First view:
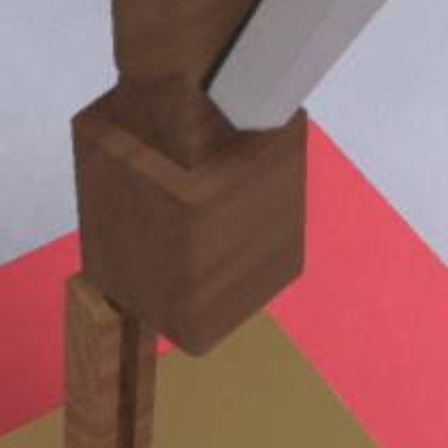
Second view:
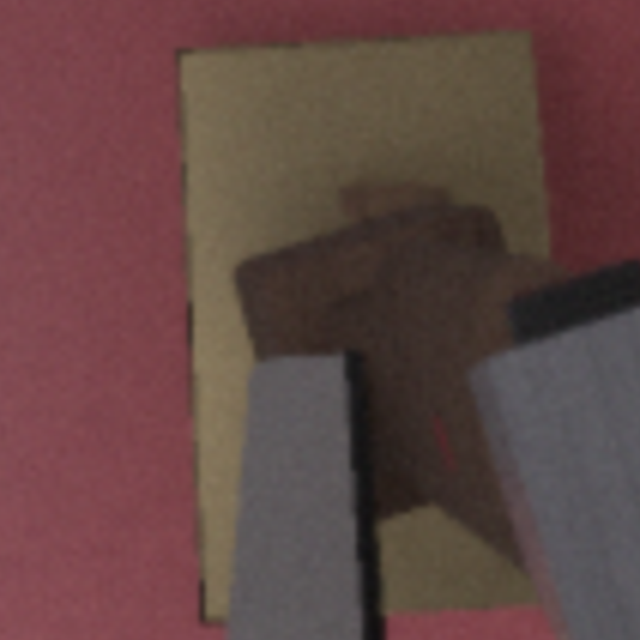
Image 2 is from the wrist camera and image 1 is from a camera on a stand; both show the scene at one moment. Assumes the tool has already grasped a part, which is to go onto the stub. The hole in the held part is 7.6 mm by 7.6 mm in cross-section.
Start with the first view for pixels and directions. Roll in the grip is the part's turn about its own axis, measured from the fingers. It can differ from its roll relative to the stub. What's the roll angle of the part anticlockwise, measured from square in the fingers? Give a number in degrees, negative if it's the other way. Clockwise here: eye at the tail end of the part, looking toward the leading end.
13.5
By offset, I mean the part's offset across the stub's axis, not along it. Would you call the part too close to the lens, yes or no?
No
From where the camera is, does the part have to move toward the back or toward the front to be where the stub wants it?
front
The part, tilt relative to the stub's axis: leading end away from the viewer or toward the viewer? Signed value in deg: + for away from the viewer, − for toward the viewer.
-5.0
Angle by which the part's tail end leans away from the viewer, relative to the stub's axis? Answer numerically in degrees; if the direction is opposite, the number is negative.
5.0
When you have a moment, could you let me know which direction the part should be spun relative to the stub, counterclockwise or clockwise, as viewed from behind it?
Clockwise
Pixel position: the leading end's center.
[192, 273]
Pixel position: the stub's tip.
[112, 284]
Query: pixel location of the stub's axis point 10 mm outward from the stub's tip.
[114, 223]
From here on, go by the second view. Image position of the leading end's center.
[364, 342]
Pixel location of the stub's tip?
[406, 237]
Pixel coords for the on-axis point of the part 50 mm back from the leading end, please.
[500, 405]
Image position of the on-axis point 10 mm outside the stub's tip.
[414, 241]
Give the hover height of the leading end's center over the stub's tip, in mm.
1 mm
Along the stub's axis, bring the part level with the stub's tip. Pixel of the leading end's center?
[364, 341]
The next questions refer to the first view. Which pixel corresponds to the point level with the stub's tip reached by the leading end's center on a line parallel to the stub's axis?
[192, 280]
